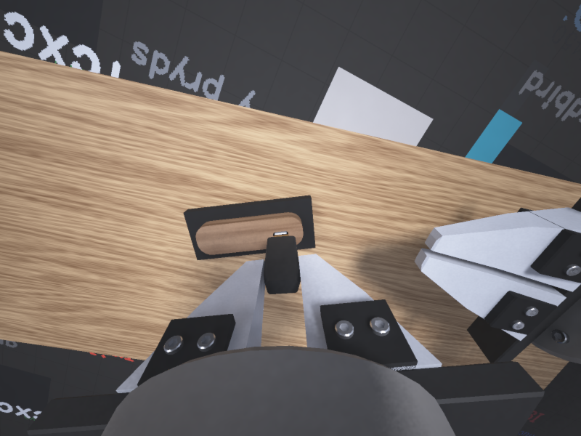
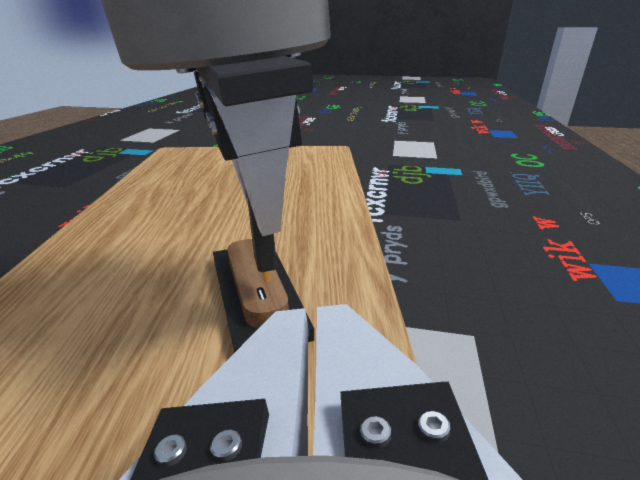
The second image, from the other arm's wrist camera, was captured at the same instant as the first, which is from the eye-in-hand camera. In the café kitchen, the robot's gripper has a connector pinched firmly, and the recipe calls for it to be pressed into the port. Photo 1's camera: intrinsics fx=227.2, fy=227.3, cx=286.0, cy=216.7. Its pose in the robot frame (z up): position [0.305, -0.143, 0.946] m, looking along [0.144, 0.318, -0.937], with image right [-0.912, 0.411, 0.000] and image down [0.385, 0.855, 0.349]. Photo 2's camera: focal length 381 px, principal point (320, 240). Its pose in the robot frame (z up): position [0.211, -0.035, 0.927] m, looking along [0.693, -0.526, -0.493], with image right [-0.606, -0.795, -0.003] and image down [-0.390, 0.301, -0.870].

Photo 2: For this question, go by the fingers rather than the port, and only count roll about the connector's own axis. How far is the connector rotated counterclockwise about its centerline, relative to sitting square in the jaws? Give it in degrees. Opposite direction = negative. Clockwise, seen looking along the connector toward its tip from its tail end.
-4
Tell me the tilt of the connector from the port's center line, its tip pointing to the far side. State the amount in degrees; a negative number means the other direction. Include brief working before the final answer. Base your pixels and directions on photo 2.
Tip at (266, 276)
10 mm back along its center line: (264, 256)
If it were straight, that would be at (264, 255)
The difference has a component of 0.4 px to the near side
At about 1.3 px/mm, that's 0.4 / 1.3 = 0.3 mm
Its tail end leans asin(0.3 / 10) = 2° that way, so its tip points to the far side
Answer: 2
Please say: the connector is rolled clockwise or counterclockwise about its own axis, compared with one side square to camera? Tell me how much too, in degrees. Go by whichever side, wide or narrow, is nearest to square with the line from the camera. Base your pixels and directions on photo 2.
Counterclockwise, 6°
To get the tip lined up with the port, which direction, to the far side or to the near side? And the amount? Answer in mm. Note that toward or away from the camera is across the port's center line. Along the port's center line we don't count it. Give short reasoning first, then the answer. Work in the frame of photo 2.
Photo 2: tip at (266, 276), port at (261, 293)
Photo 1: tip at (281, 236), port at (280, 234)
Let g be the gap along the axis, d the offset away from photo 2's camera, and s the offset to the right in photo 2
s ≈ 2.8 mm
In photo 2 it looks 6.8 mm out along the axis: 0.8 g + 0.6 d - 0.01 s = 6.8
In photo 1 it looks 0.6 mm across the axis (right is positive): -1.0 d - 0.02 s = 0.6
Solving: g = 9.0 mm, d = -0.7 mm
Answer: Far side, 0.7 mm
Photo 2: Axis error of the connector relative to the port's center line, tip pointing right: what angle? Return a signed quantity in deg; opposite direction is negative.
1
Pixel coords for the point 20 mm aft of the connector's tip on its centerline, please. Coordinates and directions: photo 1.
(281, 256)
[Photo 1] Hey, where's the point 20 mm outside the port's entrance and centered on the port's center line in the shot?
(279, 251)
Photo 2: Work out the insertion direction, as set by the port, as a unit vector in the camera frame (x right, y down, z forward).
[0.00, 0.87, 0.49]
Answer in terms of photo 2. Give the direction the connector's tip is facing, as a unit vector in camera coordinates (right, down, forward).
[0.01, 0.86, 0.52]
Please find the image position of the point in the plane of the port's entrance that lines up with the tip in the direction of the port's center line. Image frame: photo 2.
(268, 293)
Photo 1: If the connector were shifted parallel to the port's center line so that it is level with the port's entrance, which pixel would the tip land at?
(281, 229)
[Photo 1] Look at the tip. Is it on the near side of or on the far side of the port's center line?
Near side
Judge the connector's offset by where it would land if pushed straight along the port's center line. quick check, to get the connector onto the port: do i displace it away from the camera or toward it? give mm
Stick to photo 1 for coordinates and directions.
away from the camera, 2.8 mm
